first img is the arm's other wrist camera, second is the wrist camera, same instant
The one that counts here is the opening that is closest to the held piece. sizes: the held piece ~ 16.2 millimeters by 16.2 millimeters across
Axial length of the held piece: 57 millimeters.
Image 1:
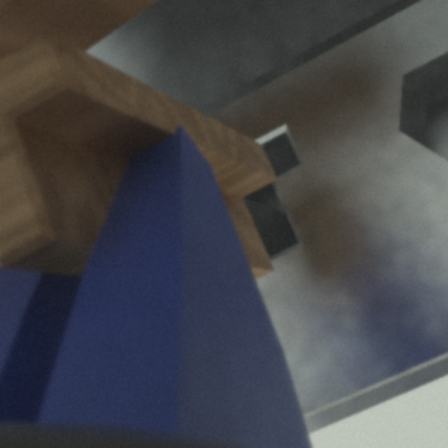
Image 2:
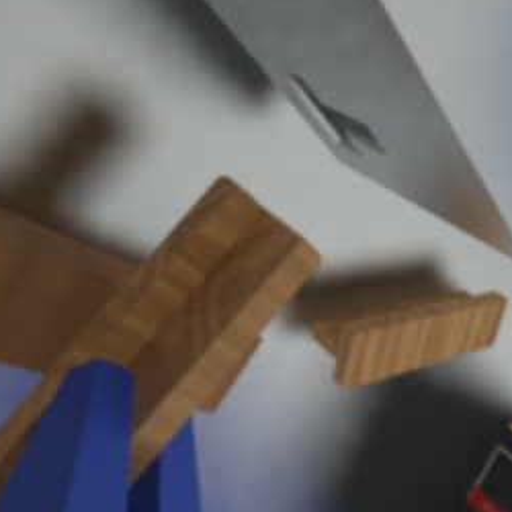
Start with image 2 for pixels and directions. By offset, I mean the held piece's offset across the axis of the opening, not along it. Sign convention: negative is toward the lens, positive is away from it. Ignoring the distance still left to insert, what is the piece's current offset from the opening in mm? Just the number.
-4

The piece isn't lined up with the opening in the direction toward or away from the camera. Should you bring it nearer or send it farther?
Farther

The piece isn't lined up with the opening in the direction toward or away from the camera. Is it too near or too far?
Too near

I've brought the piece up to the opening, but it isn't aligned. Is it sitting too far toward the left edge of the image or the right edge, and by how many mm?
The right edge, 3 mm

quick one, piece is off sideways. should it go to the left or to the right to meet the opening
to the left
